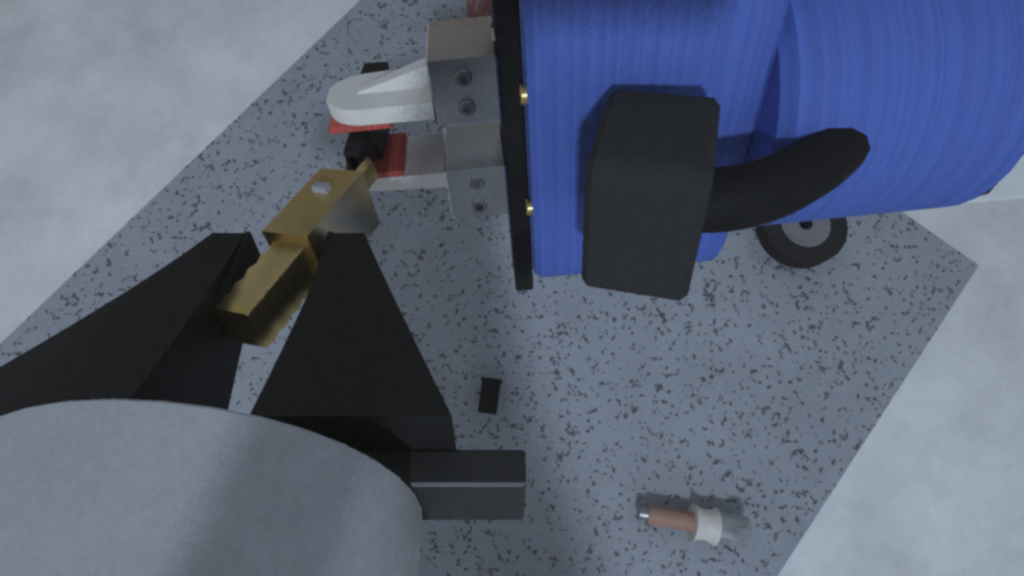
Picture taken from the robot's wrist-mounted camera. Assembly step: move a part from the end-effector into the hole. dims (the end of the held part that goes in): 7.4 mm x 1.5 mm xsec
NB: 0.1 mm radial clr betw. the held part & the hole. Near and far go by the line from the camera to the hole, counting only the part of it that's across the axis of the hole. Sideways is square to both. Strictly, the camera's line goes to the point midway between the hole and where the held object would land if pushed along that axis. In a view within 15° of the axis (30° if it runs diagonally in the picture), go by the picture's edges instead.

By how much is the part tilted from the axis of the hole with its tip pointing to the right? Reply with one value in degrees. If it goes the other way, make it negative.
17

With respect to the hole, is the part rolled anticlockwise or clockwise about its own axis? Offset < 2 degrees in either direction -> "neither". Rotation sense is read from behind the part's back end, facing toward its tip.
anticlockwise

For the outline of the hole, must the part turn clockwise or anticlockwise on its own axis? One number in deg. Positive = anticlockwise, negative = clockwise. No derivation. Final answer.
-4

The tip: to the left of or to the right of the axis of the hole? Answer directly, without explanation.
right

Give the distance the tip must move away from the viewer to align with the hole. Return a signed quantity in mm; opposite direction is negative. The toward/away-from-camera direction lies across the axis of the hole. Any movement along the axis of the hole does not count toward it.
2
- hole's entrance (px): [356, 168]
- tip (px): [373, 169]
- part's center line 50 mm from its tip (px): [259, 306]
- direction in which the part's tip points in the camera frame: [0.31, -0.68, 0.66]
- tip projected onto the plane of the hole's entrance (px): [373, 167]
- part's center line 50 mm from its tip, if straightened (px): [336, 317]
